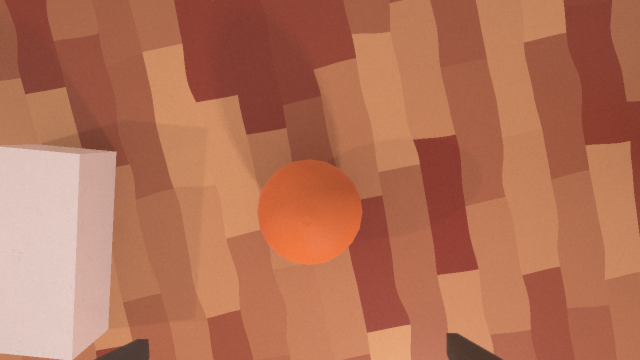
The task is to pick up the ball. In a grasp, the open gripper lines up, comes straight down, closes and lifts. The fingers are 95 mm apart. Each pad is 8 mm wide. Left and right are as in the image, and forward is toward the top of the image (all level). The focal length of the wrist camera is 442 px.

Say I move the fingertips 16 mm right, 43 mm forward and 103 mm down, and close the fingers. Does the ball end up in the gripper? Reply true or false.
false

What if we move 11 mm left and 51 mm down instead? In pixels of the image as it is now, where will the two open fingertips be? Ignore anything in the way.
[171, 292] and [389, 287]

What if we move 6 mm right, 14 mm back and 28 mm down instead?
[194, 348] and [441, 343]
